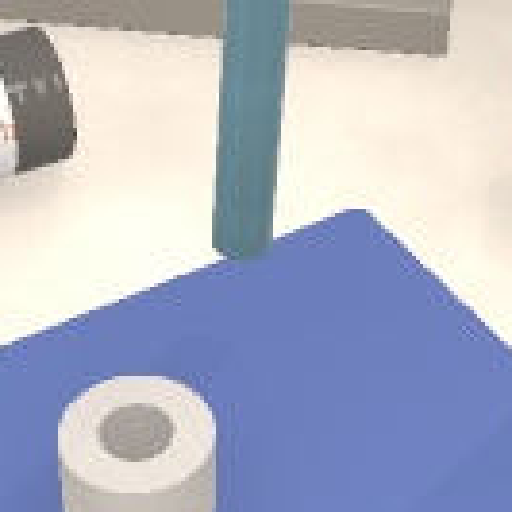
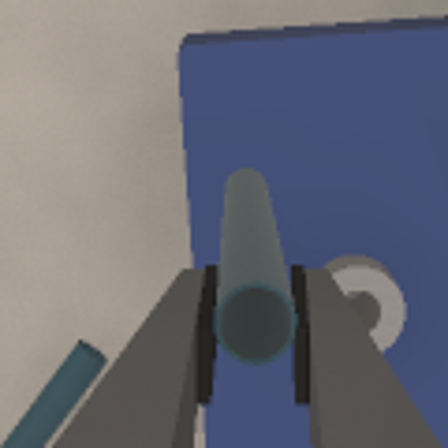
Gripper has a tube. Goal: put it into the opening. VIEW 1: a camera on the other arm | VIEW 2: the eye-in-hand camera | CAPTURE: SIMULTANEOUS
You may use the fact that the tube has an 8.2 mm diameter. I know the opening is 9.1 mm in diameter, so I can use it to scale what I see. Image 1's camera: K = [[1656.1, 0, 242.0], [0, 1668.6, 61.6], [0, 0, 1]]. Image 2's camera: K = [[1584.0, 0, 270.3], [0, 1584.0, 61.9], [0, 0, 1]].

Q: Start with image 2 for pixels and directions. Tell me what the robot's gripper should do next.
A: Swing the tube's tail end 4° toward the bottom of the picture, pivoting on its tip. Move the tube 22.4 mm right and 25.4 mm toward the bottom of the picture. Then guide it straight in.
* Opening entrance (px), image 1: (136, 431)
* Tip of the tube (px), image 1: (241, 241)
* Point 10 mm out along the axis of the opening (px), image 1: (133, 369)
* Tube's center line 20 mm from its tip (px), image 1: (250, 114)
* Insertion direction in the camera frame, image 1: [0.00, 0.83, 0.56]
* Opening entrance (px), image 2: (358, 312)
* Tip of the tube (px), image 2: (246, 189)
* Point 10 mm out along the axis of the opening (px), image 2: (363, 324)
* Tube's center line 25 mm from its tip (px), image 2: (247, 201)
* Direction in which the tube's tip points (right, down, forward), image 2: [-0.02, -0.01, 1.00]
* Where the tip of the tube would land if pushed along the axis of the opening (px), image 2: (246, 186)
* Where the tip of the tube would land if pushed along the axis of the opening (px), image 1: (241, 256)
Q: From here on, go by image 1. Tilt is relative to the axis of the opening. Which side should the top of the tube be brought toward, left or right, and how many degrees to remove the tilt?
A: Left, 3°
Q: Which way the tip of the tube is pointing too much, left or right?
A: It points too much to the left.
